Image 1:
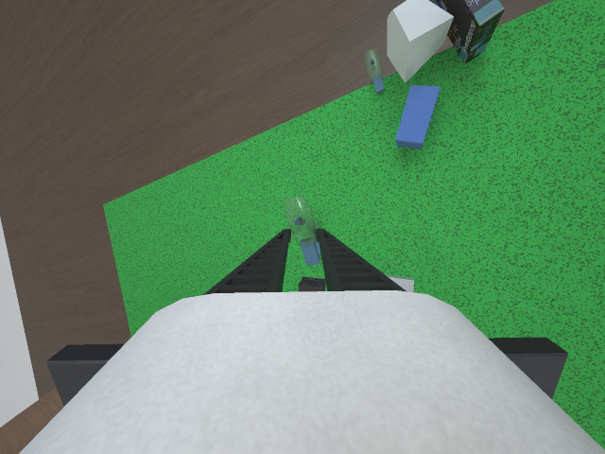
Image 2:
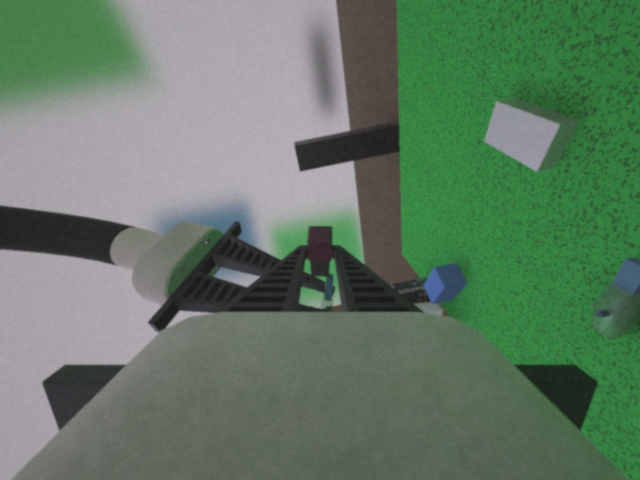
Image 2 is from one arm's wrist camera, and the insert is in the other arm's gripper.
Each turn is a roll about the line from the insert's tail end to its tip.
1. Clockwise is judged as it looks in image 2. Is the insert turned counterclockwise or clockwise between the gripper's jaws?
Counterclockwise
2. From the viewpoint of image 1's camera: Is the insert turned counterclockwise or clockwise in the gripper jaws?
Clockwise
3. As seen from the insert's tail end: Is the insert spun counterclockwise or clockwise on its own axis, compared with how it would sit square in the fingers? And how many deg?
Clockwise, 13°
